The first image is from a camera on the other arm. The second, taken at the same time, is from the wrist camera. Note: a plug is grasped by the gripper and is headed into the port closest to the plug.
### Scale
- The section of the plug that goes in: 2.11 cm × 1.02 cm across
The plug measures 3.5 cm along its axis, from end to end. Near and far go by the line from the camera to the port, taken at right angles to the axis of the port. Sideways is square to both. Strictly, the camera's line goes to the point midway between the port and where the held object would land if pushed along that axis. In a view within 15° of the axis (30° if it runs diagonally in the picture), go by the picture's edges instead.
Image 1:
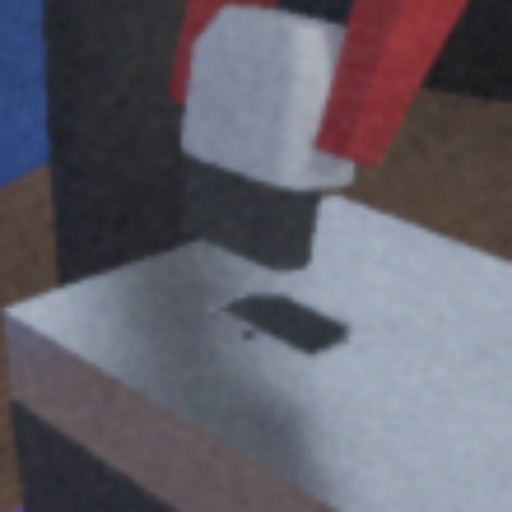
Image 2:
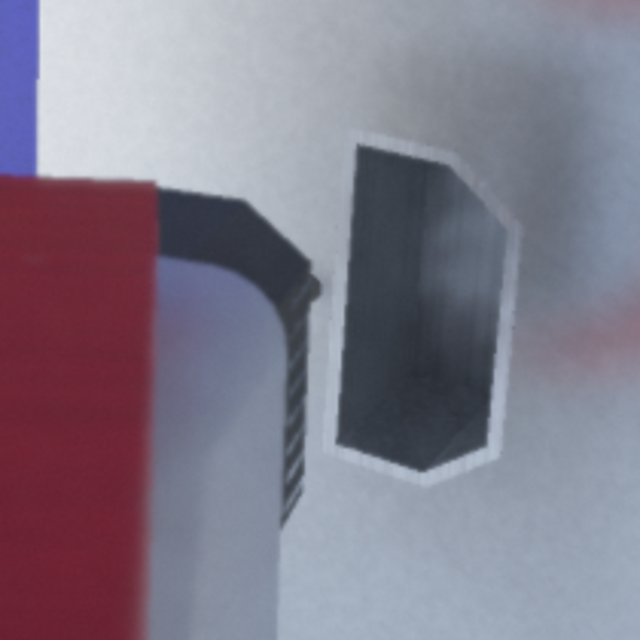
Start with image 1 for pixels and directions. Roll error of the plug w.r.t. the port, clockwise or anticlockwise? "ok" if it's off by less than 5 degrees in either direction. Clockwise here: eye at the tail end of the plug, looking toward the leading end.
ok
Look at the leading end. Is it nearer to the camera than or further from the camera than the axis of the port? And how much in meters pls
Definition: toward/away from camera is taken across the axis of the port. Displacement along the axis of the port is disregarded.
nearer, 0.0035 m
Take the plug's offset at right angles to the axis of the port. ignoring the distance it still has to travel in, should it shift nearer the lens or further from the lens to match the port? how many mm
further from the lens, 3.5 mm
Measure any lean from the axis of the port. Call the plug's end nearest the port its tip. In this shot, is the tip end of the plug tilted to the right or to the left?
It's tilted to the left.
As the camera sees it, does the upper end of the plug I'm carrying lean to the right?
Yes
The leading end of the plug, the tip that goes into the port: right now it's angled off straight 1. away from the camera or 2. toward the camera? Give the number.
2
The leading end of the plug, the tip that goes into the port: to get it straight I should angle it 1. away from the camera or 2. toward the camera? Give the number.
1
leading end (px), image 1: (252, 248)
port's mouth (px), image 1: (287, 320)
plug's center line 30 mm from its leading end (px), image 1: (281, 50)
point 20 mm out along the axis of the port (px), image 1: (287, 201)
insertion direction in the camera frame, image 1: [0.03, 0.83, 0.56]
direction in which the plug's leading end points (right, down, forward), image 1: [-0.13, 0.88, 0.46]
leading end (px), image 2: (226, 362)
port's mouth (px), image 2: (420, 318)
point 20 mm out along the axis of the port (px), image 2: (267, 456)
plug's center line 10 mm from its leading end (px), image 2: (161, 447)
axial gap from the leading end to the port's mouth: 0.0138 m
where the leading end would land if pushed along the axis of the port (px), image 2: (333, 279)
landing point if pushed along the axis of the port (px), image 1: (252, 330)
